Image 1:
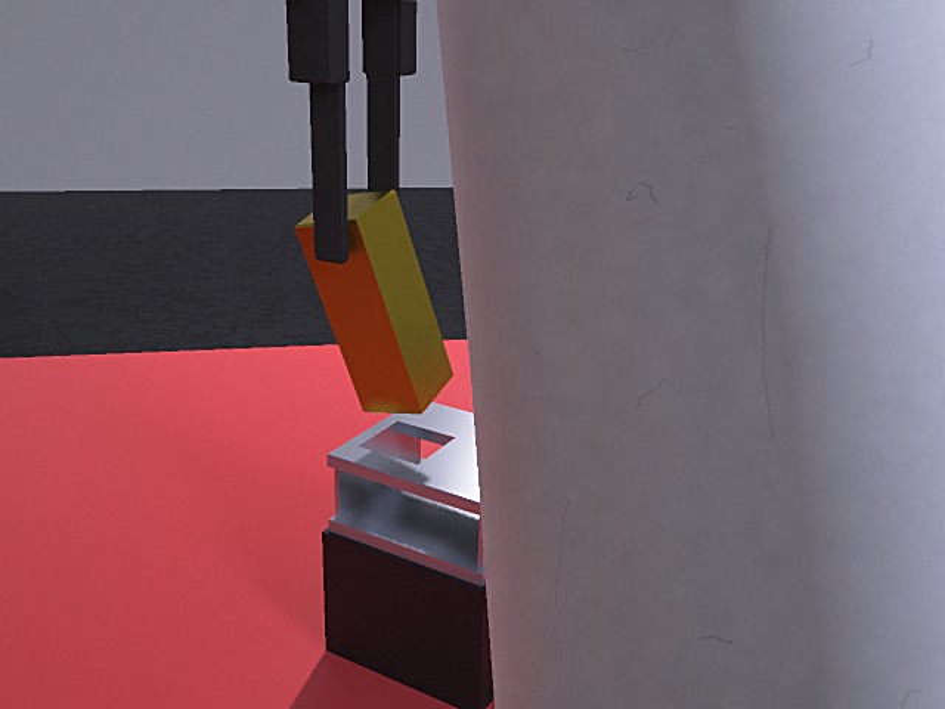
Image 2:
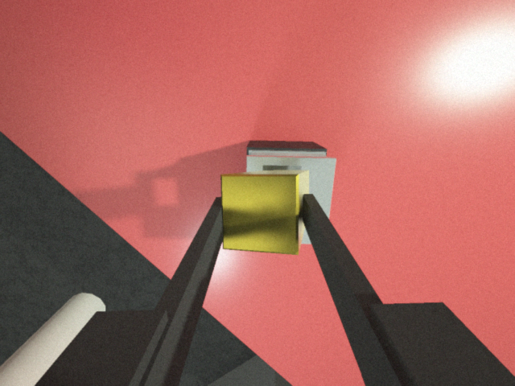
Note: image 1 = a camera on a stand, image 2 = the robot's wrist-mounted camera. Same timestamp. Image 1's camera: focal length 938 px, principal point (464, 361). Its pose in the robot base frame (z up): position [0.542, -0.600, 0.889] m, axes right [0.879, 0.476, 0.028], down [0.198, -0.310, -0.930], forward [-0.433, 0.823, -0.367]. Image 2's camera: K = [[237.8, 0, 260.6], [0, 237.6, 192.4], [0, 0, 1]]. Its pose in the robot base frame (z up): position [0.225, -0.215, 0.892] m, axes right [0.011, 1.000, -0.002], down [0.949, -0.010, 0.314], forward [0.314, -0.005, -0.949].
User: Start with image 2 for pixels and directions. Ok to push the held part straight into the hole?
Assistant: Not yet. Tilt the held part's tail end 9 deg to the right and 15 deg away from the viewer, pivoting on its tip. Twist it 3 deg clockwise, as seen from its tail end. Move the held part 4 mm to the left. Then slide it straight in.
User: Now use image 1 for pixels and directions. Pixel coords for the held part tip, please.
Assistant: (409, 395)
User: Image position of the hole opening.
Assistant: (407, 441)
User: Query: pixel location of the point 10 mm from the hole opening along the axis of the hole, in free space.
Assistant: (407, 425)
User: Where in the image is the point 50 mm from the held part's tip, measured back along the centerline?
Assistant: (382, 316)
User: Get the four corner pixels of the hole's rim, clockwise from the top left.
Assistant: (357, 446), (397, 421), (455, 437), (417, 464)
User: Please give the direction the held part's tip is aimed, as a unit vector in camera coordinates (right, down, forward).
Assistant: [0.26, 0.85, 0.45]
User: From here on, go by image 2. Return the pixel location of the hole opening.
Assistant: (281, 184)
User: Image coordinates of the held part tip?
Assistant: (288, 190)
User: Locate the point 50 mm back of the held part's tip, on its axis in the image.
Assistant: (279, 197)
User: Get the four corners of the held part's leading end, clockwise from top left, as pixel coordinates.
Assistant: (269, 171), (307, 171), (307, 210), (269, 209)
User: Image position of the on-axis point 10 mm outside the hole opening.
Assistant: (282, 186)
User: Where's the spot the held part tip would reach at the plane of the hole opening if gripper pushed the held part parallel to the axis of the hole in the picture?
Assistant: (285, 182)
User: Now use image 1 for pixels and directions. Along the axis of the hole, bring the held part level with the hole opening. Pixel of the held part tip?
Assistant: (409, 438)
